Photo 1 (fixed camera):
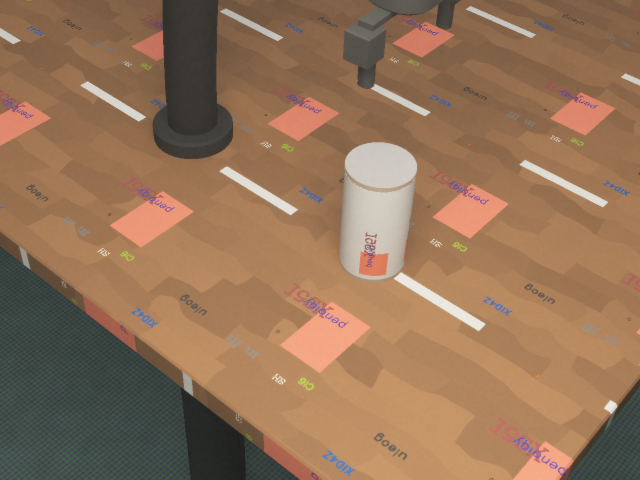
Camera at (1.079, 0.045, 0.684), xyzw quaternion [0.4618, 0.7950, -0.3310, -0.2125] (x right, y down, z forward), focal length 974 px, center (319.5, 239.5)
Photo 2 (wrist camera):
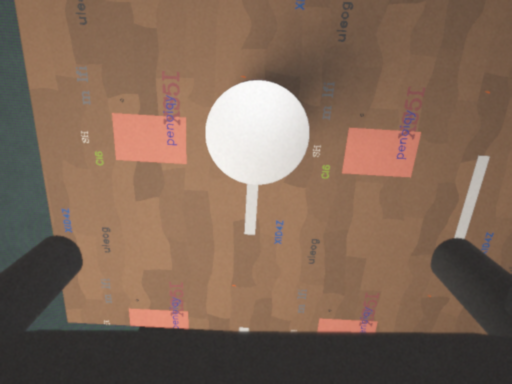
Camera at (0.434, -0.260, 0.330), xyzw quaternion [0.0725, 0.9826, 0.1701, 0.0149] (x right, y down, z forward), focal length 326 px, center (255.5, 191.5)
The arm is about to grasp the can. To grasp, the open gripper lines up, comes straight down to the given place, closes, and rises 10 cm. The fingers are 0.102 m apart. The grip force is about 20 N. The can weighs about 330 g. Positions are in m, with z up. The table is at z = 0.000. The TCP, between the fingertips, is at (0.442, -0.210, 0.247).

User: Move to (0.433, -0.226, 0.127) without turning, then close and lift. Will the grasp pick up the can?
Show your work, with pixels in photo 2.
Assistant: Open fingertips: (184, 131) and (349, 132)
Their height above the table: 0.127 m
Way in: clear.
Between the pads: nothing. They close 0.005 m short of it.
Answer: No.
